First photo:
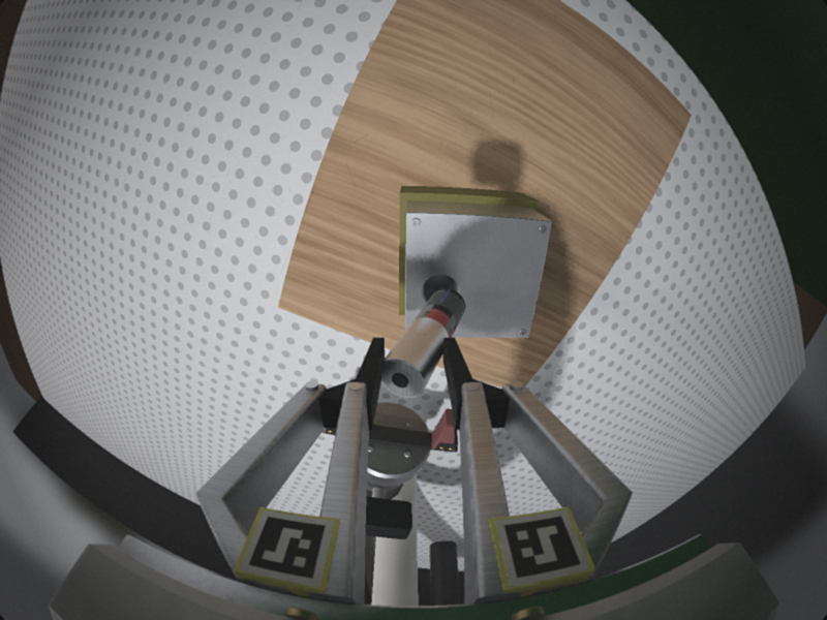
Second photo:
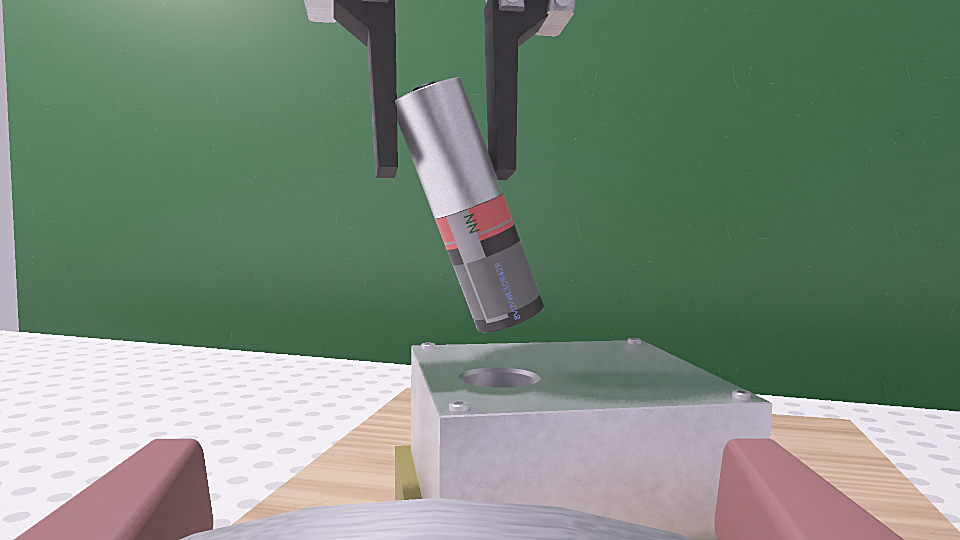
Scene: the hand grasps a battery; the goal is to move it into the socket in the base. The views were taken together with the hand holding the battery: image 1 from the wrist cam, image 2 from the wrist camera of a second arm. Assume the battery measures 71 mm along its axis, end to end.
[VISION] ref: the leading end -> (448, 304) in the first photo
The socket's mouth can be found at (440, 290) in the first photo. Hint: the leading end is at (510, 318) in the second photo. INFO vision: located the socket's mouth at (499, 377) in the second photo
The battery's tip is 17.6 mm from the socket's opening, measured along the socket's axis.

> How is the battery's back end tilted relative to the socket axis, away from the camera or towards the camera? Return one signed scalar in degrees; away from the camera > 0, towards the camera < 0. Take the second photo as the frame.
-5
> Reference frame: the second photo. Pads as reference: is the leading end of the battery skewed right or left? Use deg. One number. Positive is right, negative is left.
21
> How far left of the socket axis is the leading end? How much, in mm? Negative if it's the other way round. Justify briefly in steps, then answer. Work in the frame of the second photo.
Leading end at (510, 318), socket at (499, 377)
Gap along the axis ≈ 17.6 mm
Pushed straight in, it lands at (509, 376)
Its miss has a component of 10.5 px right
Scale that way ≈ 3.36 px/mm
Offset = 10.5 / 3.36 = 3.1 mm
So: -3.1
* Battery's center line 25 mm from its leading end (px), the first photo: (435, 325)
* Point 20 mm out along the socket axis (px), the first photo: (443, 306)
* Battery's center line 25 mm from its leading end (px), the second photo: (481, 239)
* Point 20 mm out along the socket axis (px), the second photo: (500, 310)
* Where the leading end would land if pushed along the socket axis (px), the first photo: (445, 290)
